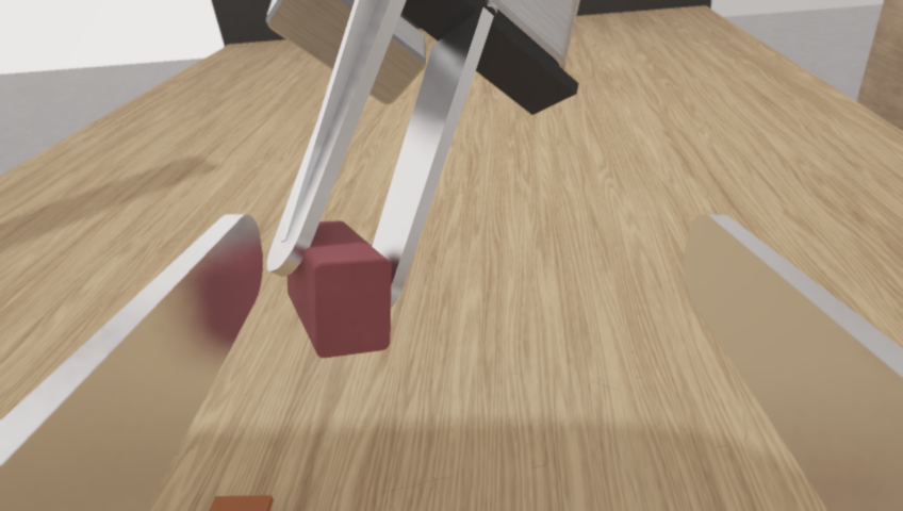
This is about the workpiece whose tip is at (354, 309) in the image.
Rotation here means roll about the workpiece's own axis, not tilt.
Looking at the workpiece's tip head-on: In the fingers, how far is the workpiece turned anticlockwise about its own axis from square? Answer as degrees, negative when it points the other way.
30.0

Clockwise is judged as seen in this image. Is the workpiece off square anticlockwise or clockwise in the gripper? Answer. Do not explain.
Anticlockwise

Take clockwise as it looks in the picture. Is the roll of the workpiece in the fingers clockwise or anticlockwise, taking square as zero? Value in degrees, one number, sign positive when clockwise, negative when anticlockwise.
-30.0
